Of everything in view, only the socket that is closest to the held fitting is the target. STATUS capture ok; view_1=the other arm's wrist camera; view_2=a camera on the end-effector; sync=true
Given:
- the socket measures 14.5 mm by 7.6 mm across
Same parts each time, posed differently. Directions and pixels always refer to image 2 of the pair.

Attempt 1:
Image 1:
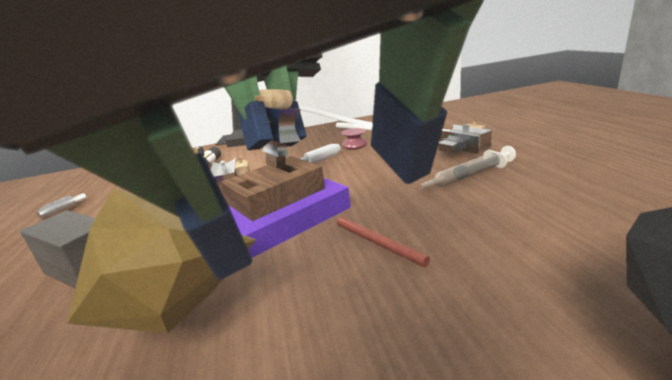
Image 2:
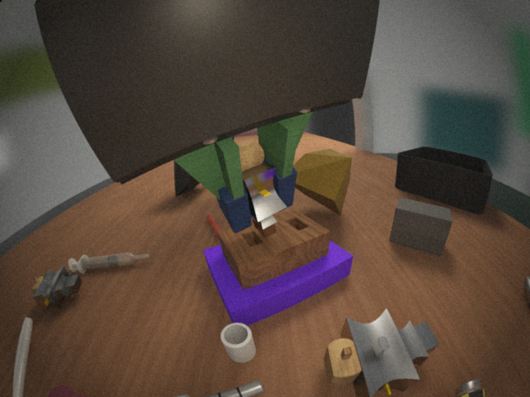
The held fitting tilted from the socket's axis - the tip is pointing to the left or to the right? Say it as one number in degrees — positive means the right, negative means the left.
11
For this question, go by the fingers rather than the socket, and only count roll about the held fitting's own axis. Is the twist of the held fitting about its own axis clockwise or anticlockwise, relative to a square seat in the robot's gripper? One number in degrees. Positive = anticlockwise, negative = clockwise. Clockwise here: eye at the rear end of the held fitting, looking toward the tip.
0
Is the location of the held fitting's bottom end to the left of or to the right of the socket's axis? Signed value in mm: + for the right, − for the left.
8.0
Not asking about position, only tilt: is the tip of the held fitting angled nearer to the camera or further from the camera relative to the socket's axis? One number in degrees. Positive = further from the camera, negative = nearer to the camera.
5
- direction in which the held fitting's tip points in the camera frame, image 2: [0.26, 0.86, 0.44]

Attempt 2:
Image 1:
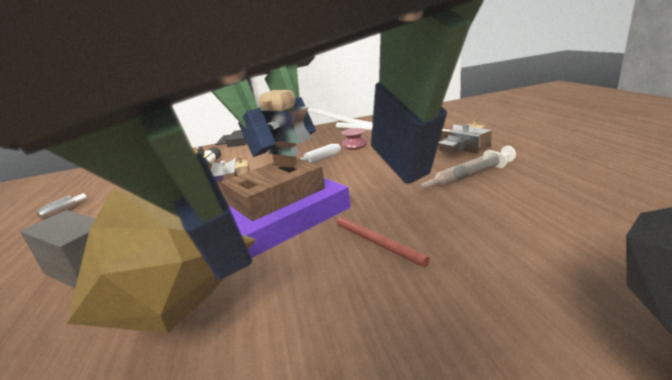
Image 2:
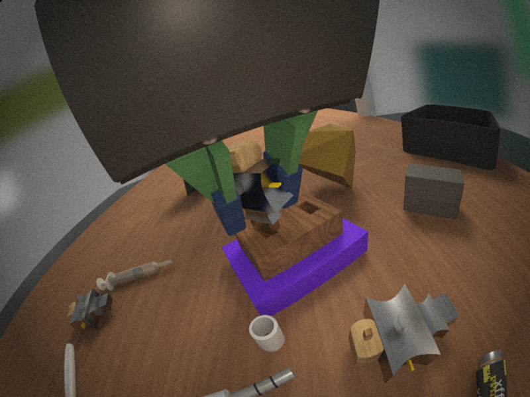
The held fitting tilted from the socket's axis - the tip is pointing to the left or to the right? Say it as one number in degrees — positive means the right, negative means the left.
4
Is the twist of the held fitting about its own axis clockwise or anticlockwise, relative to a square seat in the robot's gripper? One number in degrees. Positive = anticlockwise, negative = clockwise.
24
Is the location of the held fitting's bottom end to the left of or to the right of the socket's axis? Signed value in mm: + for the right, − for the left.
0.9
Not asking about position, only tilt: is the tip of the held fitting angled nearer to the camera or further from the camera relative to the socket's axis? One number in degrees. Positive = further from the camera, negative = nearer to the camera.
0
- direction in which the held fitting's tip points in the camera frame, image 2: [0.32, 0.84, 0.45]

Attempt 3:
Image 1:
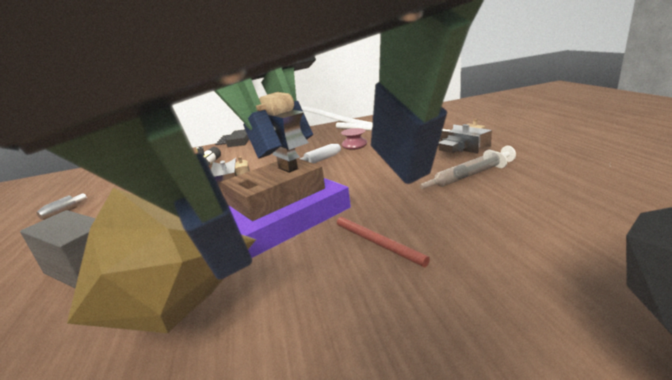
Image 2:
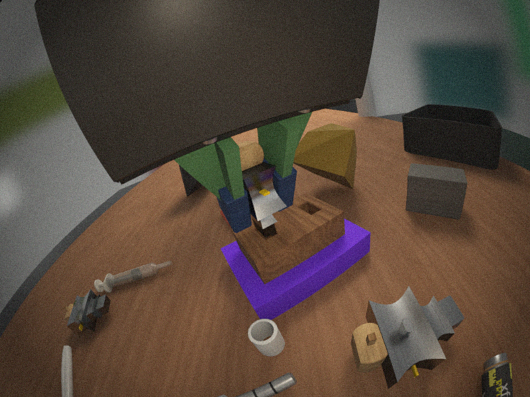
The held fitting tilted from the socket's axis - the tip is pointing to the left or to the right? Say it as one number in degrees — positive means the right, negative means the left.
0
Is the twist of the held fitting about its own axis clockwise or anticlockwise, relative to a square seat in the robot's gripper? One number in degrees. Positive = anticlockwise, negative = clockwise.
0
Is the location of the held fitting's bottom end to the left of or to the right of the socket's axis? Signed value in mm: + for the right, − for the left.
0.1
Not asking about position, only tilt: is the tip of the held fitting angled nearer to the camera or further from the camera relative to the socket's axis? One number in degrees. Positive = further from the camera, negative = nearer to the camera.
0
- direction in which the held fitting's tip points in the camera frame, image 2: [0.26, 0.86, 0.43]
